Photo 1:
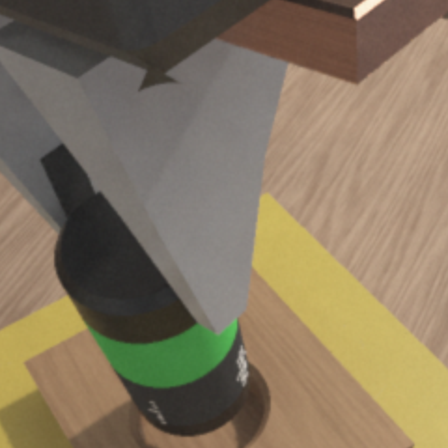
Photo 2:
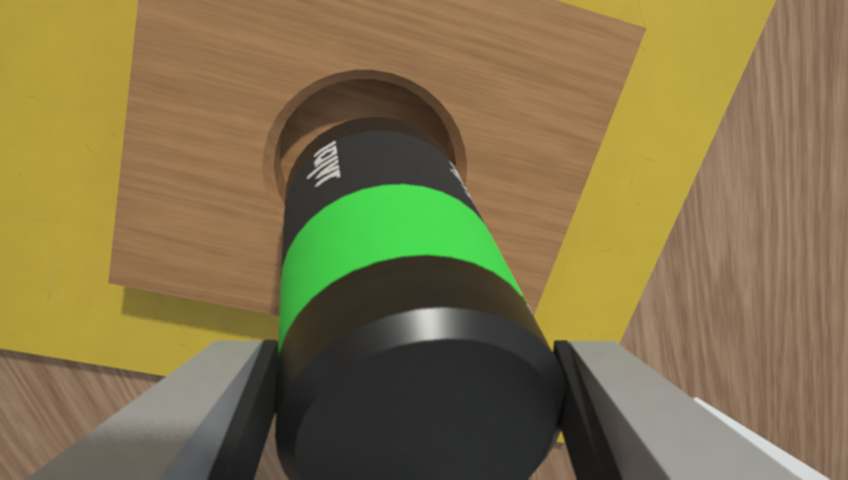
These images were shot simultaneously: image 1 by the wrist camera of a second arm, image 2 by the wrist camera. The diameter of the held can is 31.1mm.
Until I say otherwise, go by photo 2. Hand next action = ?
Tilt the held can's tail end 4 degrees to the left and 6 degrees nearer to the camera, pivoting on its leading end. Then slide it straight in.
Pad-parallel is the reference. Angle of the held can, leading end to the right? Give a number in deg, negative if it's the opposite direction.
-9
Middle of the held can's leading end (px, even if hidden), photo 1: [193, 385]
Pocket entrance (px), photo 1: [199, 406]
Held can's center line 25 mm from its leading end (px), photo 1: [172, 335]
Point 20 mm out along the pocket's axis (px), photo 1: [186, 363]
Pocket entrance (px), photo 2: [366, 173]
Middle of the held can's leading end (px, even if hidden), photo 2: [372, 195]
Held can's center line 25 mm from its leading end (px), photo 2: [389, 268]
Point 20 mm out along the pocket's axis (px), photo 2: [367, 209]
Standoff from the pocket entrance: 11.5 mm
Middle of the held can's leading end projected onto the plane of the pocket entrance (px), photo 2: [371, 176]
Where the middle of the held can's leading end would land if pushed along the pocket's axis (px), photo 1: [200, 409]
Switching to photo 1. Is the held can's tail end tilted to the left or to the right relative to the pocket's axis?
Left
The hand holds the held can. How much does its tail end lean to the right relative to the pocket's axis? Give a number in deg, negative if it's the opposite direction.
-3
